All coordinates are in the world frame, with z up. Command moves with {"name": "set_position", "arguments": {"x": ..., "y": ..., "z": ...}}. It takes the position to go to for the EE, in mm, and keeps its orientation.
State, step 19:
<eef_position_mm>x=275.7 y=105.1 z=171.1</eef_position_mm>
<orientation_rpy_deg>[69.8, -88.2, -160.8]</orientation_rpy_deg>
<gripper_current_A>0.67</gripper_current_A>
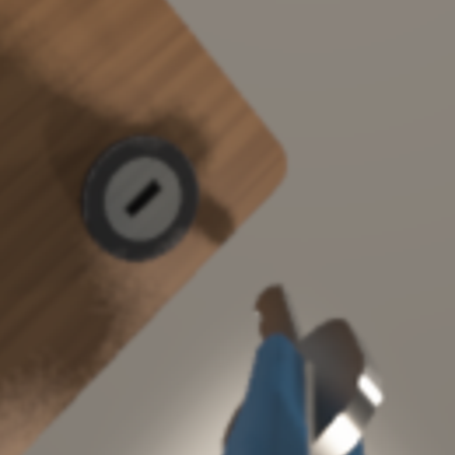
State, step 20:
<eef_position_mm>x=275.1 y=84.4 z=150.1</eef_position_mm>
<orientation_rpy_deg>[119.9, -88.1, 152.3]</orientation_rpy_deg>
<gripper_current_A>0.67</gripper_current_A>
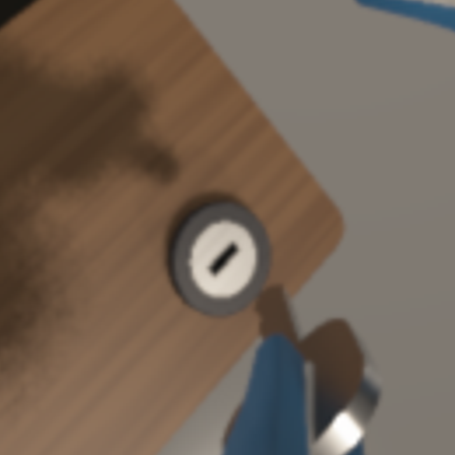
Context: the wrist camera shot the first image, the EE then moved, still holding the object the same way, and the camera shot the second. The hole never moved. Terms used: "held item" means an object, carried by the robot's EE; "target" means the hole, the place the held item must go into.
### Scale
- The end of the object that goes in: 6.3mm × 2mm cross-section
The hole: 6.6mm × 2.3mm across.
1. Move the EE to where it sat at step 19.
{"name": "set_position", "arguments": {"x": 275.7, "y": 105.1, "z": 171.1}}
